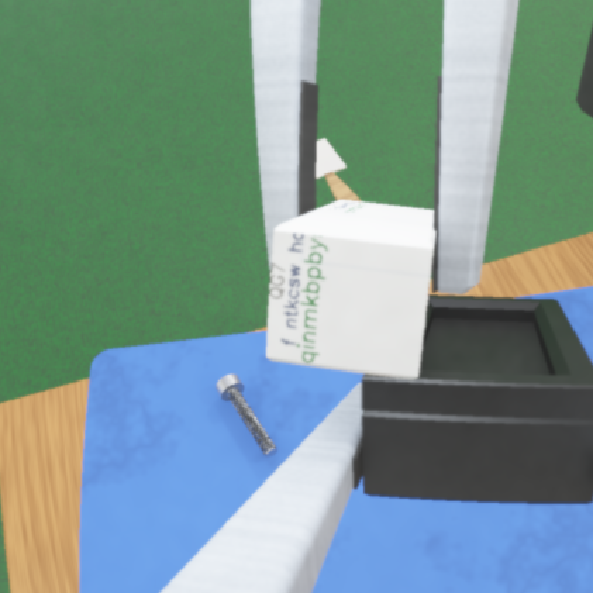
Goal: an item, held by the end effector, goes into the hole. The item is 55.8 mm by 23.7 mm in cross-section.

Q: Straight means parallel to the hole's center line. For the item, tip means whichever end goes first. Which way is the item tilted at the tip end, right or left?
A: Left
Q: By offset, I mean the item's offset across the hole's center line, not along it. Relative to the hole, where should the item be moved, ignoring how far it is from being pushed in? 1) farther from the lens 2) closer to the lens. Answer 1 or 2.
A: 1
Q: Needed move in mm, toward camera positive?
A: -19.2 mm
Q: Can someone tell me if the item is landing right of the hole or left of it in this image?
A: It's landing left of it.
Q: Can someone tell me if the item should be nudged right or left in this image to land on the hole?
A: It should be nudged right.
